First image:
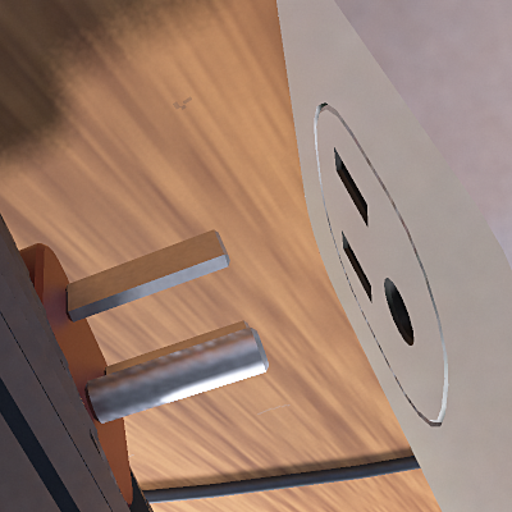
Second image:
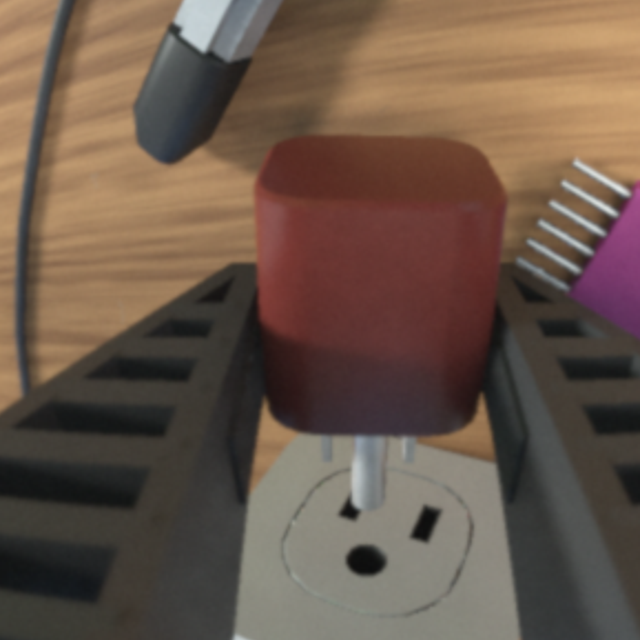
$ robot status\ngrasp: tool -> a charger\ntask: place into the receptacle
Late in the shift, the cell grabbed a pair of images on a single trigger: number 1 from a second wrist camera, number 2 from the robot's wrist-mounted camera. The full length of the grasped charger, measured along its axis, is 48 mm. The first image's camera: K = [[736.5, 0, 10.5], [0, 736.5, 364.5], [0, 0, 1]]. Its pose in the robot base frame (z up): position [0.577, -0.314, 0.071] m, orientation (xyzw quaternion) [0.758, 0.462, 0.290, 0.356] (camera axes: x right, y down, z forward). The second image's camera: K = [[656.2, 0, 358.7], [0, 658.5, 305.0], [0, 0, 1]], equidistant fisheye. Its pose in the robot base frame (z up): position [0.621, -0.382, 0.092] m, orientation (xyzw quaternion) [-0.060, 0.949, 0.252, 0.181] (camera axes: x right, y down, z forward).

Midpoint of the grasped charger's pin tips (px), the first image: (249, 317)
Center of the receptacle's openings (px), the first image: (373, 265)
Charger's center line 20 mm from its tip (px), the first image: (74, 376)
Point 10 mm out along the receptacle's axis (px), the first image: (271, 300)
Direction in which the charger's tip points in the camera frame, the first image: [0.91, -0.32, -0.27]
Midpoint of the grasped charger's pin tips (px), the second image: (367, 473)
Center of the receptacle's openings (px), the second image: (379, 534)
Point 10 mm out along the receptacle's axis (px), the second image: (382, 492)
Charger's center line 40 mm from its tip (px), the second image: (377, 228)
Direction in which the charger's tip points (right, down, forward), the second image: [-0.02, 0.87, 0.50]
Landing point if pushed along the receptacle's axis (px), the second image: (365, 525)
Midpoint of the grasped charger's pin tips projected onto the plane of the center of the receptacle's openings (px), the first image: (371, 276)
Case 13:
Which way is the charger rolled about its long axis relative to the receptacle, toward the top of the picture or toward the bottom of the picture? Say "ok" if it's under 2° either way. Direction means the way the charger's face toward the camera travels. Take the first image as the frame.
Up
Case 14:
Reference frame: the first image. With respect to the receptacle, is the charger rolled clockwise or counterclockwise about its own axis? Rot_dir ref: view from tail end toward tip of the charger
Counterclockwise
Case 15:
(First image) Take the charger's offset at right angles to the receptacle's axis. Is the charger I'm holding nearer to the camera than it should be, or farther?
It's farther than it should be.
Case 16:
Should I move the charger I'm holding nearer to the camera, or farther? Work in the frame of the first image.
I should move it nearer.
